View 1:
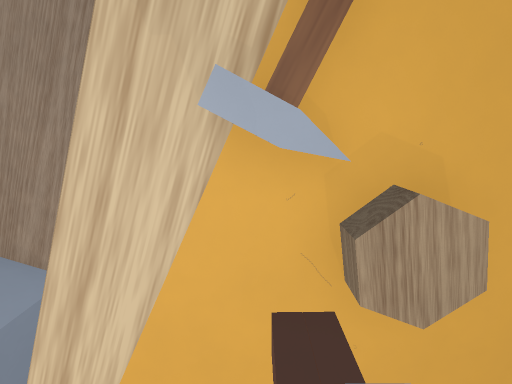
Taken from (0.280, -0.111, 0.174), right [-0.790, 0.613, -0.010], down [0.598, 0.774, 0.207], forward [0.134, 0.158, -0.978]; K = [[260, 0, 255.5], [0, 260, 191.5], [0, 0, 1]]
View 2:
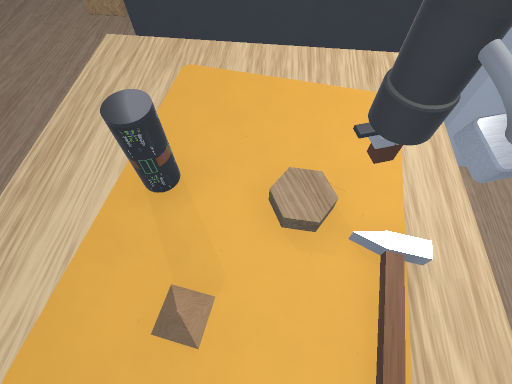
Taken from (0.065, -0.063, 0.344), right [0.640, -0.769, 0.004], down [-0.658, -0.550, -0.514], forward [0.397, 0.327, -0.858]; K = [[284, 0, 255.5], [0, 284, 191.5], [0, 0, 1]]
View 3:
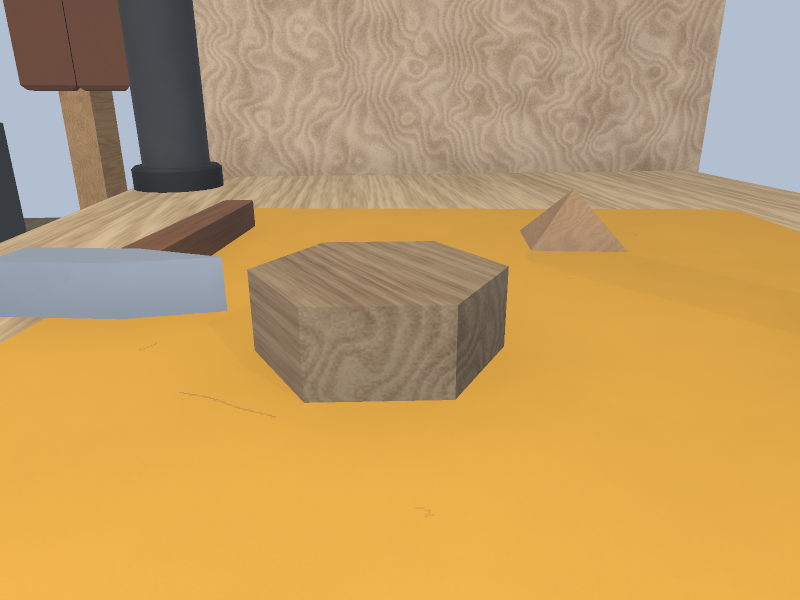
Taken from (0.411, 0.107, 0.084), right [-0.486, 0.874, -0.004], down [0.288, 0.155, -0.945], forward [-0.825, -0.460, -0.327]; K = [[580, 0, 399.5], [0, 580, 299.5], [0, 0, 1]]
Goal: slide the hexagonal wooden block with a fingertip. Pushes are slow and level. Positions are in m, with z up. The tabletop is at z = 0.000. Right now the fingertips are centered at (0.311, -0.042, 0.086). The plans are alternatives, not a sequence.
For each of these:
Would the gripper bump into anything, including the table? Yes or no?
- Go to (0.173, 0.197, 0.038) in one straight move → Yes
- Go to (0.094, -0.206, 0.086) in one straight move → No
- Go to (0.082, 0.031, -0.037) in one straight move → Yes
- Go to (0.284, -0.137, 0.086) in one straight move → No
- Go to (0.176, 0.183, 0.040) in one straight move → Yes
